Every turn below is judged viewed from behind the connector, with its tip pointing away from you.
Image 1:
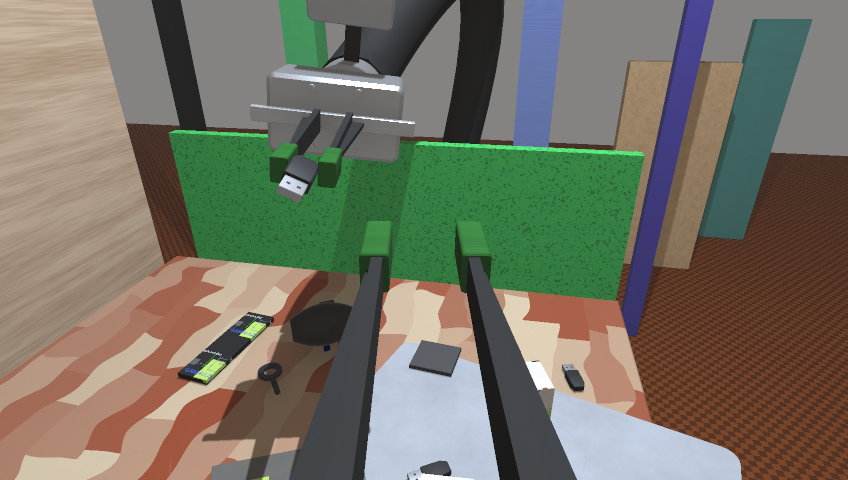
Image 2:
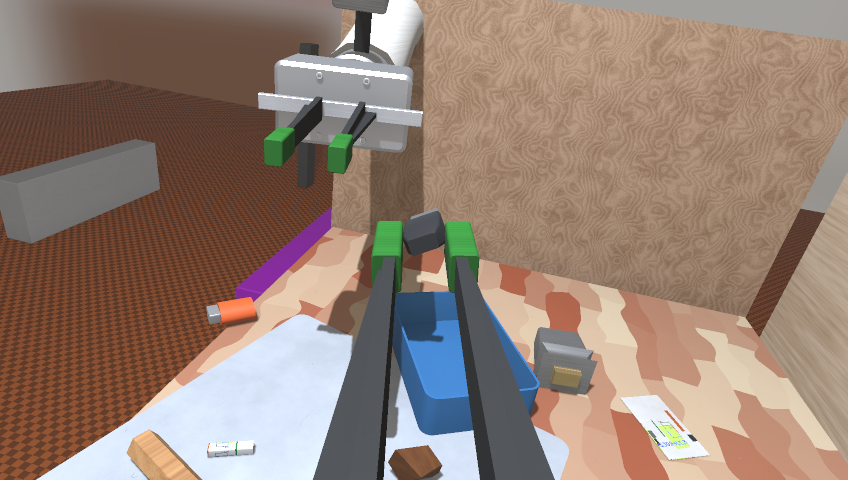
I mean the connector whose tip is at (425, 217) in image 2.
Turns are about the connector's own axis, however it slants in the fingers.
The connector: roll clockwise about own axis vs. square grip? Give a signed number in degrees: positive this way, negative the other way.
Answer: -20.4
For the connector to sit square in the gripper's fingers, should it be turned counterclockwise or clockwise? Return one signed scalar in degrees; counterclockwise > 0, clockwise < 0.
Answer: -20.4
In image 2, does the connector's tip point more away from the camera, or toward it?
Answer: Away
